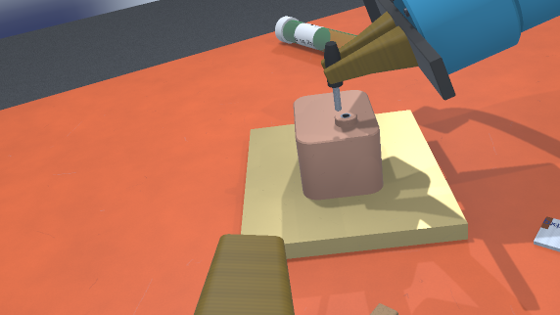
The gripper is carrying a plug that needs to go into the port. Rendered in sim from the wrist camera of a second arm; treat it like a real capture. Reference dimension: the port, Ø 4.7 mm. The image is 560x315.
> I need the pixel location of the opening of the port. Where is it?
[345, 115]

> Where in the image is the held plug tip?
[338, 110]

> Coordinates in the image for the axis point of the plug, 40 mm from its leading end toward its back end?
[331, 50]

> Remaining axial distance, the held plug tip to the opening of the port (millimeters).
6 mm

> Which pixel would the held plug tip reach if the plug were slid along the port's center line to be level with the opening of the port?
[339, 118]

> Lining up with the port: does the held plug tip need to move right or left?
Right

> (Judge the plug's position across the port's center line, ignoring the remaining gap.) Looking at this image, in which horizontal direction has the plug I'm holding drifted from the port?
To the left.

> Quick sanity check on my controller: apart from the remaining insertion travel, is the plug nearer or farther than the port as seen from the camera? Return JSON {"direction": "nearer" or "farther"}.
{"direction": "nearer"}
